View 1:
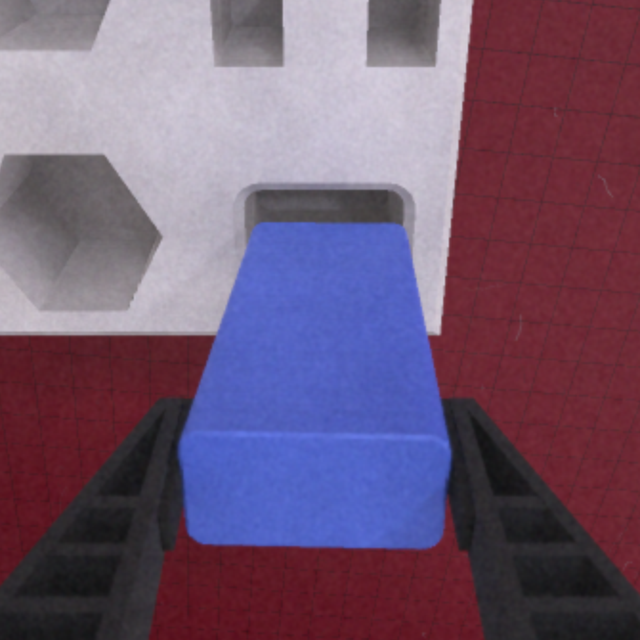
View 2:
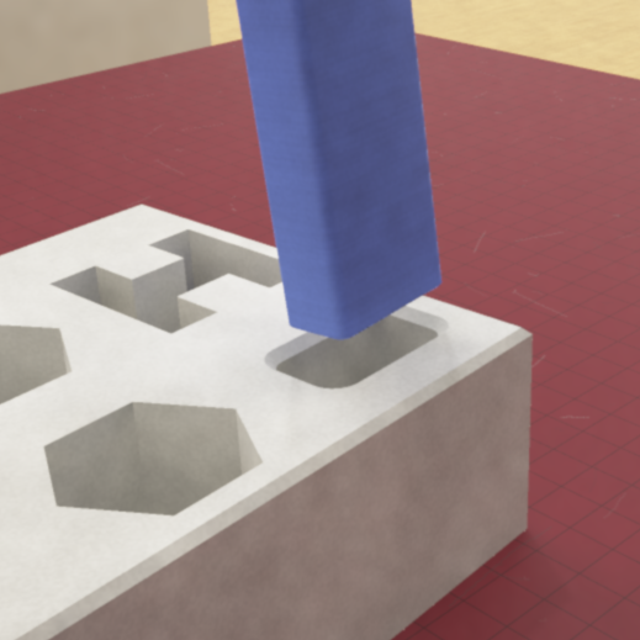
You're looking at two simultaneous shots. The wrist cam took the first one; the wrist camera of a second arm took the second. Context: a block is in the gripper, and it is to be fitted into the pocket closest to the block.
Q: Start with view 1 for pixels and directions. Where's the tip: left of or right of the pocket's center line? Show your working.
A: Tip at (329, 261), pocket at (324, 237)
Gap along the axis ≈ 7.9 mm
Pushed straight in, it lands at (328, 245)
Its miss has a component of 4.3 px right
Scale that way ≈ 5.09 px/mm
Offset = 4.3 / 5.09 = 0.8 mm
Answer: Right
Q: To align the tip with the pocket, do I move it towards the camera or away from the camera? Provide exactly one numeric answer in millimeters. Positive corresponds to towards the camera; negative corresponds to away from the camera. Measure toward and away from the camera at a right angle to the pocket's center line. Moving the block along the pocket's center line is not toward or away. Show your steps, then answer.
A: View 1: tip at (329, 261), pocket at (324, 237)
View 2: tip at (367, 304), pocket at (358, 341)
Let g be the gap along the axis, d the offset away from view 1's camera, and s the offset to the right in view 1
s ≈ 0.8 mm
In view 1 it looks 4.5 mm out along the axis: 0.37 g + 0.93 d - 0.01 s = 4.5
In view 2 it looks 6.8 mm out along the axis: 0.89 g - 0.29 d + 0.34 s = 6.8
Solving: g = 7.9 mm, d = 1.7 mm
Answer: 1.7
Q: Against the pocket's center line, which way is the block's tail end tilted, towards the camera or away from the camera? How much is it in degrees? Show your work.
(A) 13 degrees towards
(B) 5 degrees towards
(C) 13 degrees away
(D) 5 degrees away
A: If it were straight, the block would be seen about 23° from end-on
It's seen about 18° from end-on
Its tail end leans 23 - 18 = 5° towards the camera, so its tip points away from the camera
Answer: B
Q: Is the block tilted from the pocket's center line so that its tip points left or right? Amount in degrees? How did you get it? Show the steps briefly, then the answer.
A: Tip at (329, 261)
50 mm back along its center line: (321, 377)
If it were straight, that would be at (333, 406)
The difference has a component of 11.1 px left
At about 7.15 px/mm, that's 11.1 / 7.15 = 1.6 mm
Its tail end leans asin(1.6 / 50) = 2° that way, so its tip points right
Answer: Right, 2 degrees
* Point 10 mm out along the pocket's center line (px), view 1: (324, 257)
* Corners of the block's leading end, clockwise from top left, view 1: (251, 221), (408, 223), (403, 300), (254, 298)
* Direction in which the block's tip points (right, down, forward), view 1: [0.03, -0.52, 0.85]
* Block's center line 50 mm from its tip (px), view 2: (330, 31)
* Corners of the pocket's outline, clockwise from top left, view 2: (267, 359), (378, 301), (445, 324), (336, 387)
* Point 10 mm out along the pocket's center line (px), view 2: (356, 293)
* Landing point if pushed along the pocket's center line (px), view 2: (368, 342)
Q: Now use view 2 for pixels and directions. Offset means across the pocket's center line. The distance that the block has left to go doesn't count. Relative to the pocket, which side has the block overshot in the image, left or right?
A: Right
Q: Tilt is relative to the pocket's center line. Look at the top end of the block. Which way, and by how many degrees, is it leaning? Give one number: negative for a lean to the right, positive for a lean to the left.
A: +5°
